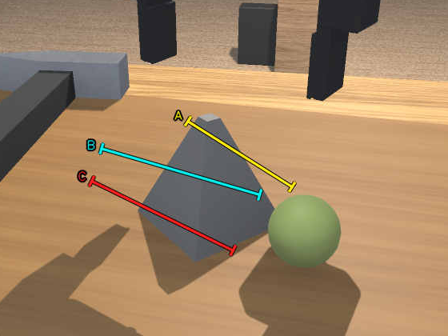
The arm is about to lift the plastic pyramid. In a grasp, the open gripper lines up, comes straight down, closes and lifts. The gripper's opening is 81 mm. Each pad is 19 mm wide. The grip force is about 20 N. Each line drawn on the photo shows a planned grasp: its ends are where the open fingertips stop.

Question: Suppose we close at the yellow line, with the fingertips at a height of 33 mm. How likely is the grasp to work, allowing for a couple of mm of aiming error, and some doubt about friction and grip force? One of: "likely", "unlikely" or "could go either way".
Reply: likely
